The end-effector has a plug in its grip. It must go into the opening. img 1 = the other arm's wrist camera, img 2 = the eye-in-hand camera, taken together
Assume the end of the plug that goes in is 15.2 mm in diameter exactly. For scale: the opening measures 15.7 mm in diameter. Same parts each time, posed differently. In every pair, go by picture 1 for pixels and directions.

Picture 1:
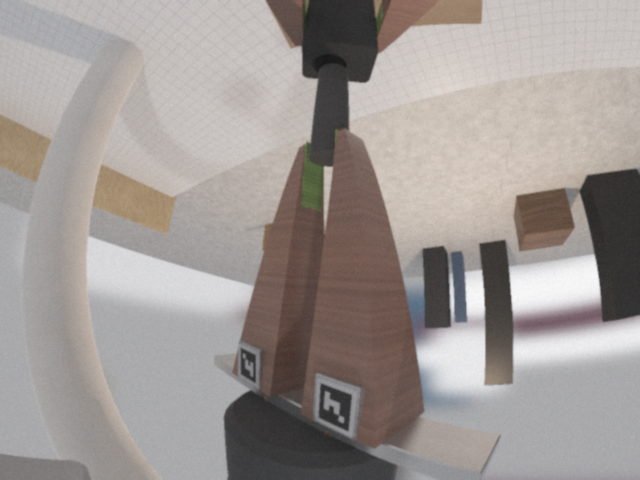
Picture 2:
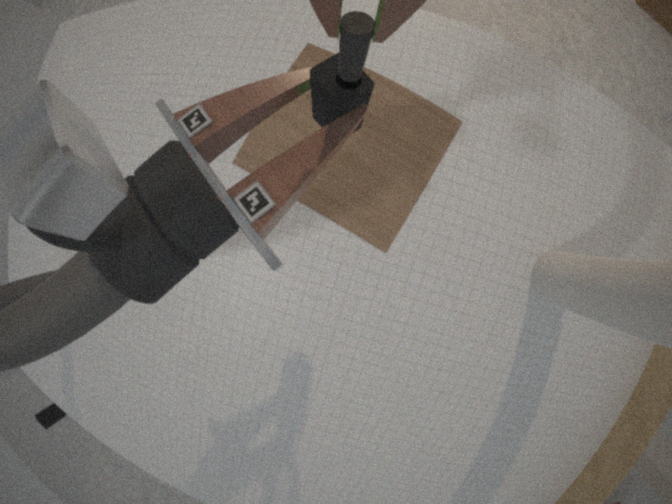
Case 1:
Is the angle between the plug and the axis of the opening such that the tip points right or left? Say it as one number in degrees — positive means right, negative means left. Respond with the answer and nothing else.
0

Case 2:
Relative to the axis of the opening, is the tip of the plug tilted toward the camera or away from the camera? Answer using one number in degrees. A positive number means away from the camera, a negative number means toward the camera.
1

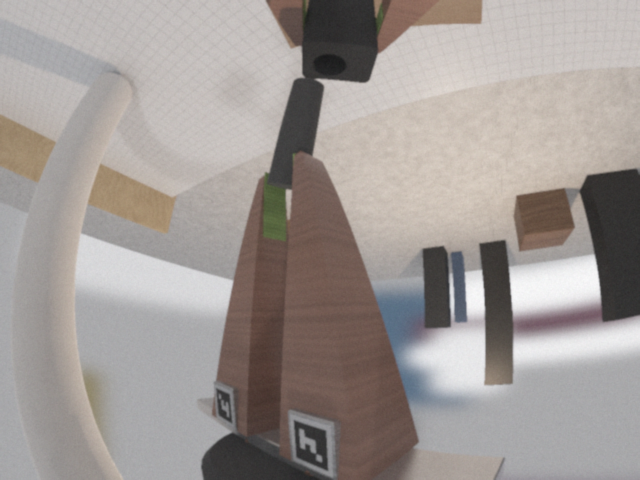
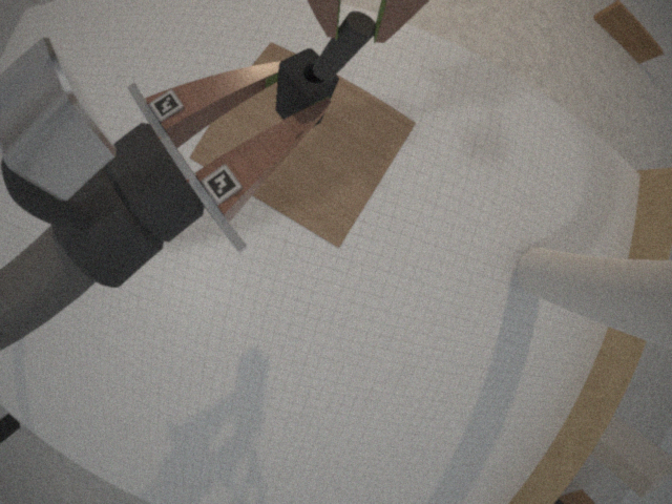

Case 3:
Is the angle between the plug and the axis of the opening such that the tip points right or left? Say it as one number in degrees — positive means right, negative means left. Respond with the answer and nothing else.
7

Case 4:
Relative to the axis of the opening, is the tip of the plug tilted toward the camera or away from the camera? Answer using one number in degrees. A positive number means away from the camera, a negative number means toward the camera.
-10

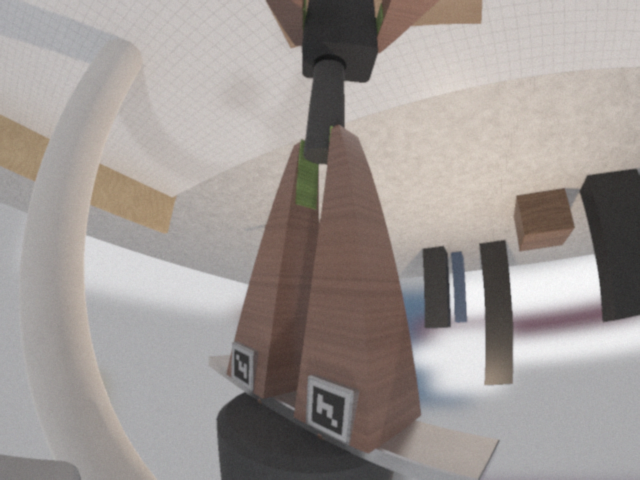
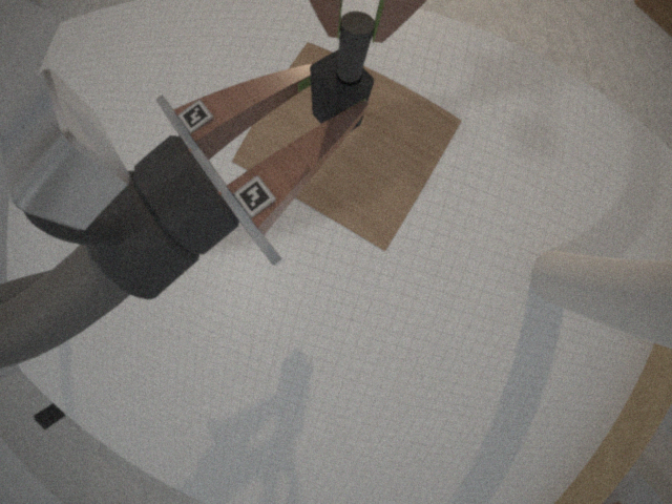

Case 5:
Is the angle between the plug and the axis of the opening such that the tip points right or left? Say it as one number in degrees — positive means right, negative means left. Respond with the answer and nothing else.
0

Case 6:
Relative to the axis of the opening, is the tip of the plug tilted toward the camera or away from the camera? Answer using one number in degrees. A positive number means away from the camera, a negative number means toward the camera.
0

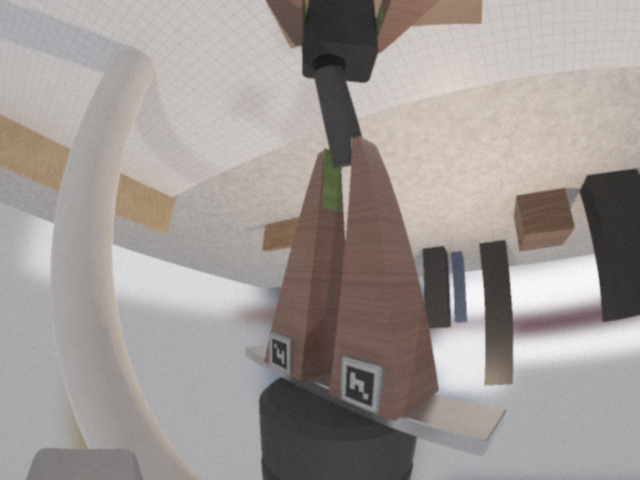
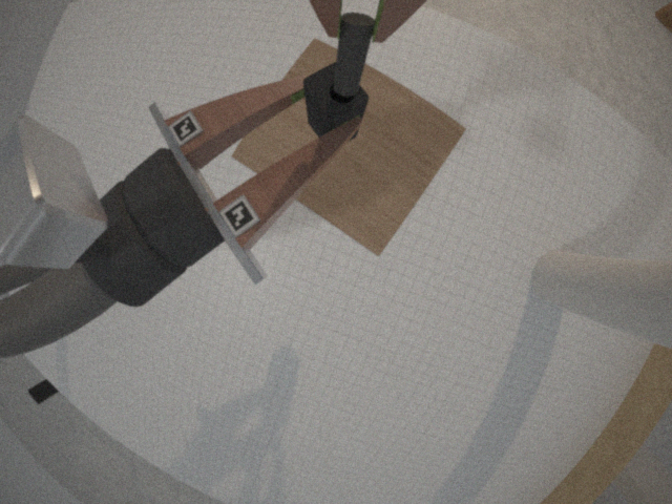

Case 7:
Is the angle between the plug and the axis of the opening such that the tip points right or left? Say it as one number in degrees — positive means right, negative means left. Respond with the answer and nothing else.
-16

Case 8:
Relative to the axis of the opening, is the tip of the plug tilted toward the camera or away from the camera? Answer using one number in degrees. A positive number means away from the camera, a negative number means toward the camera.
-17
